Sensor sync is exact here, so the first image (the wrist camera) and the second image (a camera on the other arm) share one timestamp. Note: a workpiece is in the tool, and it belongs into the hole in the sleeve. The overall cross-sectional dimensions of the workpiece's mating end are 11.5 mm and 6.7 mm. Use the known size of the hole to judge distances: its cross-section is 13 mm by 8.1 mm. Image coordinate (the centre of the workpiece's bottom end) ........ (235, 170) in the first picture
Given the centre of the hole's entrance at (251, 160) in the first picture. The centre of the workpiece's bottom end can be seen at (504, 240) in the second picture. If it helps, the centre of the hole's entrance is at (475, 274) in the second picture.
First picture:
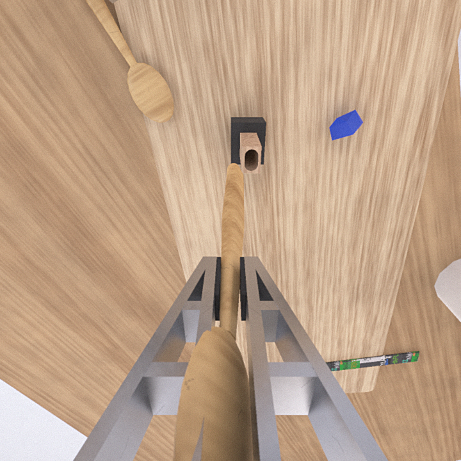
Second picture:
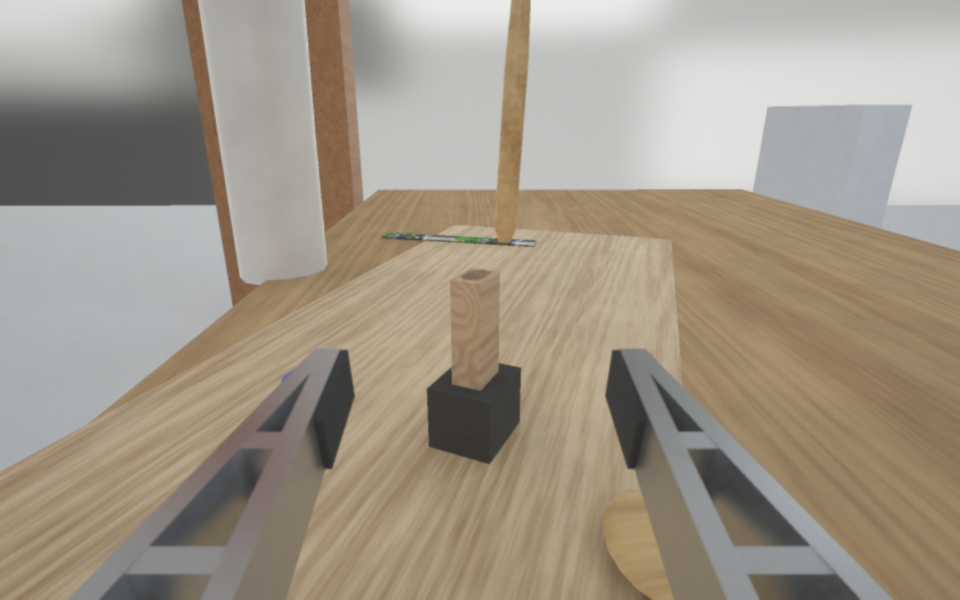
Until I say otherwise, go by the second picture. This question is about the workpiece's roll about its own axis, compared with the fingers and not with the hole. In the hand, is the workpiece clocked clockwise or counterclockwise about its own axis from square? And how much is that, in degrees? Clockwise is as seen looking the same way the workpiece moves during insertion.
Counterclockwise, 28°
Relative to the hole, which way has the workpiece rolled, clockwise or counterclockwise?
Counterclockwise
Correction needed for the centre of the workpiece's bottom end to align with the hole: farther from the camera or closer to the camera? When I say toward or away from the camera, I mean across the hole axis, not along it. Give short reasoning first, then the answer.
The second picture: leading end at (504, 240), hole at (475, 274)
The first picture: leading end at (235, 170), hole at (251, 160)
Let g be the gap along the axis, d the offset away from the second picture's camera, and s the offset to the right in the second picture
s ≈ 9.4 mm
In the second picture it looks 11.4 mm out along the axis: 0.96 g + 0.29 d - 0.01 s = 11.4
In the first picture it looks 3.1 mm out along the axis: 0.29 g + 0.94 d + 0.16 s = 3.1
Solving: g = 12.6 mm, d = -2.2 mm
Answer: Farther
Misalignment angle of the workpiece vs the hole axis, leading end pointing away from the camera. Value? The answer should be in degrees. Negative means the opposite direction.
-2
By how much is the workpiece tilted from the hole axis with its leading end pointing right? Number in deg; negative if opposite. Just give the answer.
-3
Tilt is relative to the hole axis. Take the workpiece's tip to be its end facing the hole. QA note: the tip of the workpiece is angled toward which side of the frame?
Left
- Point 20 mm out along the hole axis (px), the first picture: (253, 171)
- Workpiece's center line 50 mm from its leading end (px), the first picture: (233, 215)
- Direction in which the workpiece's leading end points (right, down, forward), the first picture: [0.03, -0.55, 0.83]
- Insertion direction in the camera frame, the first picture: [0.00, -0.50, 0.86]
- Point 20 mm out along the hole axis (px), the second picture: (475, 216)
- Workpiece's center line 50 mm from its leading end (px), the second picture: (515, 76)
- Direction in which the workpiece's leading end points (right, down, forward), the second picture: [-0.06, 0.95, 0.30]
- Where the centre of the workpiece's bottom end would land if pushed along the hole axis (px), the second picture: (503, 276)
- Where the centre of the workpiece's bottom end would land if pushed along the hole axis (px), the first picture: (235, 163)
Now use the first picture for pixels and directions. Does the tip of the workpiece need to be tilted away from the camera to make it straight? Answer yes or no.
yes
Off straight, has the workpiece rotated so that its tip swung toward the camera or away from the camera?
Toward the camera
